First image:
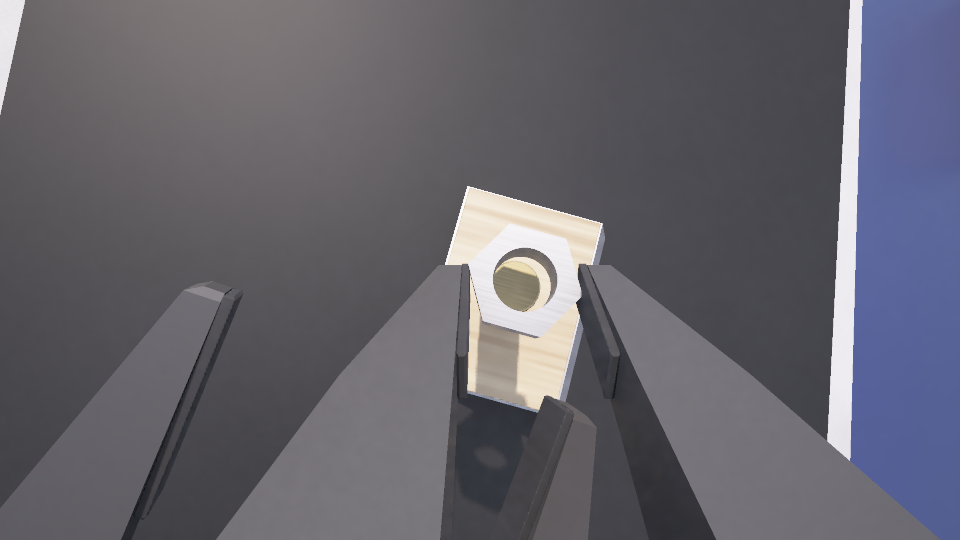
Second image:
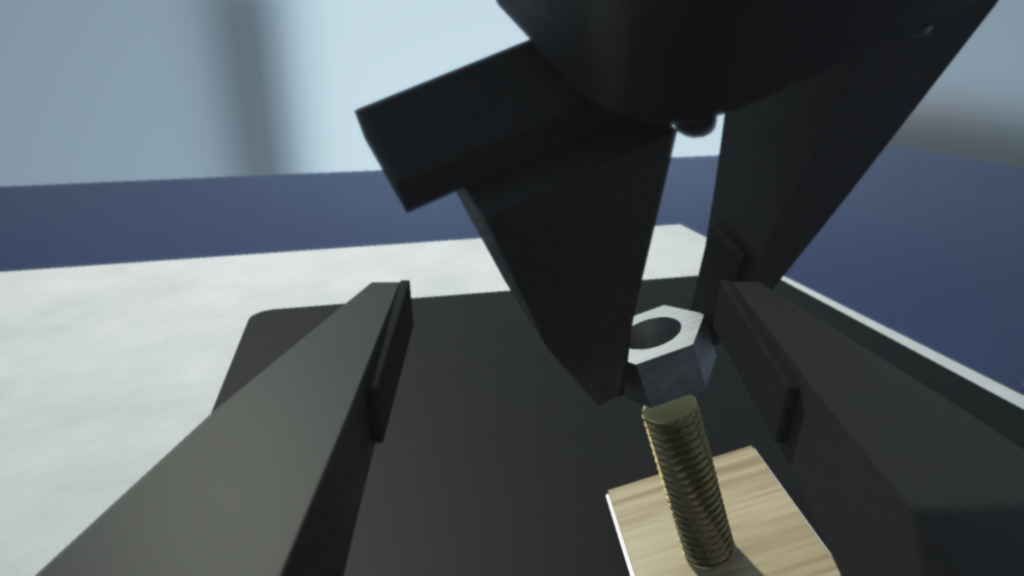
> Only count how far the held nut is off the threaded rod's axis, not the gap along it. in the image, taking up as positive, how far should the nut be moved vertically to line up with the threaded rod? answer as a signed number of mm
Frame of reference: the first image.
+1.1 mm
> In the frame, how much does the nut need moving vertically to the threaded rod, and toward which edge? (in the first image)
1.1 mm, toward the top edge
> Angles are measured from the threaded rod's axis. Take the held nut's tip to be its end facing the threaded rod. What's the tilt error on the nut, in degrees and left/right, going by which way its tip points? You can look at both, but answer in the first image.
2.2° right
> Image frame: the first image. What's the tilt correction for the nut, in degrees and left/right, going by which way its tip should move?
2.2° left
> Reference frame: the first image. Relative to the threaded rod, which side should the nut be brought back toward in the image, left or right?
Left
